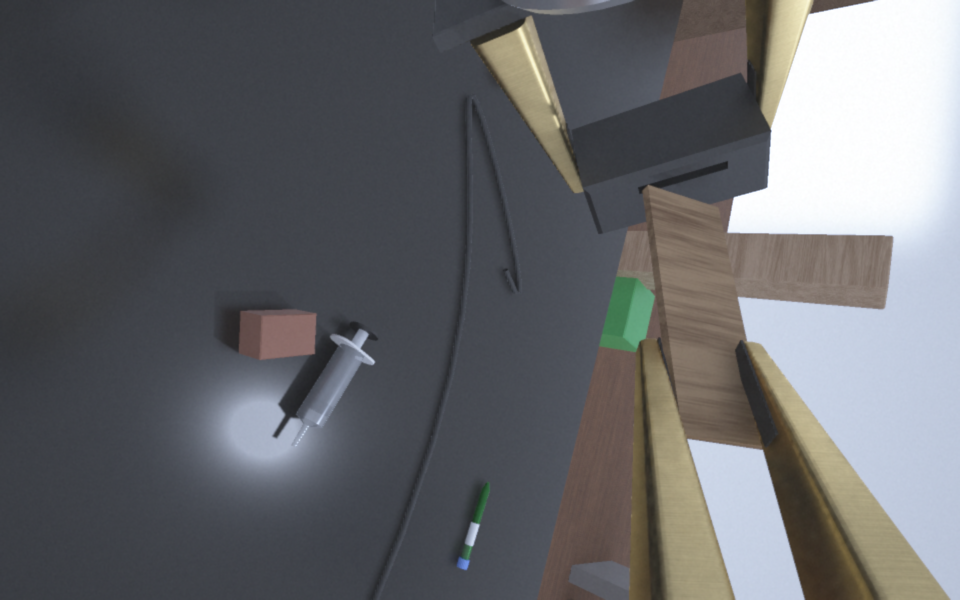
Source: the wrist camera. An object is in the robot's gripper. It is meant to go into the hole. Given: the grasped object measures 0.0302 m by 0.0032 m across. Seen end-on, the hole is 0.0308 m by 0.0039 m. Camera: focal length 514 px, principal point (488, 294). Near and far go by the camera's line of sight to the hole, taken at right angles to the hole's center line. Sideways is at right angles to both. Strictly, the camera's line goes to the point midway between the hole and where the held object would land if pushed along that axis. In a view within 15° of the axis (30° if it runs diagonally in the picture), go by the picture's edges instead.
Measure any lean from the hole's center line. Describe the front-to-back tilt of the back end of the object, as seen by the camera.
Leaning away from the camera
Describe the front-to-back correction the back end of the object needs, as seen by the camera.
Leaning toward the camera
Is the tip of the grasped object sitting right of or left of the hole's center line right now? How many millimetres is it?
2.6 mm left
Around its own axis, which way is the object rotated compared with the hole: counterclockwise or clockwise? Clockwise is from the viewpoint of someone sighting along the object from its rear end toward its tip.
Clockwise
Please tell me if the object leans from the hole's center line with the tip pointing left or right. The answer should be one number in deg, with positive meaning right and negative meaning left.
6.6
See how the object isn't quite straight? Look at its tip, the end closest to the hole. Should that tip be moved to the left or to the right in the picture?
Left
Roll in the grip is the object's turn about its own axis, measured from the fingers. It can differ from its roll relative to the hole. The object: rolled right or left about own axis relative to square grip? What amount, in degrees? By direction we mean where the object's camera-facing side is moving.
21.8° right
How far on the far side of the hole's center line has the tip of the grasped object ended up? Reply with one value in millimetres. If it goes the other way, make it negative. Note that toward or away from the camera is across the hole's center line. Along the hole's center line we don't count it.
1.9
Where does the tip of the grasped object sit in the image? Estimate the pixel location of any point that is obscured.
(681, 198)
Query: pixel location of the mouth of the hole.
(682, 178)
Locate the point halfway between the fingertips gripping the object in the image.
(696, 345)
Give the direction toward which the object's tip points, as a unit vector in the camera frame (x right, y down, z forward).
[0.04, -0.88, 0.48]
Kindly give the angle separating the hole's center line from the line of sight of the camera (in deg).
47.6
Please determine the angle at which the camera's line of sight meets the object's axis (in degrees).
52.8
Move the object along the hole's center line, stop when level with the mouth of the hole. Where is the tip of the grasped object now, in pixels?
(676, 184)
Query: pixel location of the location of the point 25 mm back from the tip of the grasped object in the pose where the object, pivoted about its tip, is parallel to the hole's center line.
(699, 253)
